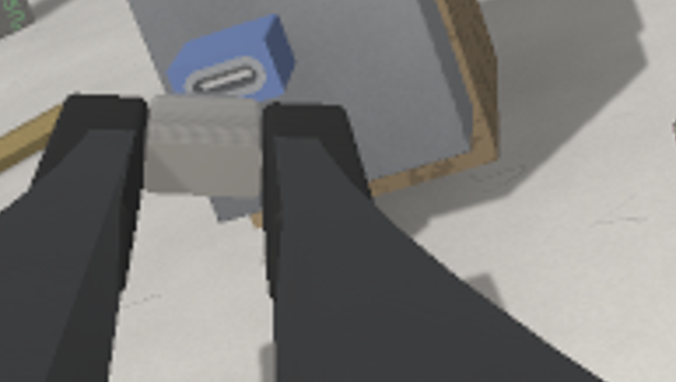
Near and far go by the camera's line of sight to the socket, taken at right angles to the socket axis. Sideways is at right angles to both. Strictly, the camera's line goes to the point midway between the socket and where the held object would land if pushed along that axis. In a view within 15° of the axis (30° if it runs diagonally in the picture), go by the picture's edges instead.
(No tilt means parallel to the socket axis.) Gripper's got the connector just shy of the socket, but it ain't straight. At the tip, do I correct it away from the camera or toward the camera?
Toward
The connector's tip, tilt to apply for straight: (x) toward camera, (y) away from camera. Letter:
x
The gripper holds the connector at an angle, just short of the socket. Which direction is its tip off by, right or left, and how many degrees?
Left, 7.3 degrees
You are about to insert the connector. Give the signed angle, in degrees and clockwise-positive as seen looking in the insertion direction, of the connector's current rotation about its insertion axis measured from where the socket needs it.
+23.6°
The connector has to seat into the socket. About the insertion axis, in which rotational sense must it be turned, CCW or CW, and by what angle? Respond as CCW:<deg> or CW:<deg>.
CCW:23.6
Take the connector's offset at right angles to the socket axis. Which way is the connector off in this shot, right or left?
It's off to the left.
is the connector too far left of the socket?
yes
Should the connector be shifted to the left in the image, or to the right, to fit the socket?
It should be shifted to the right.
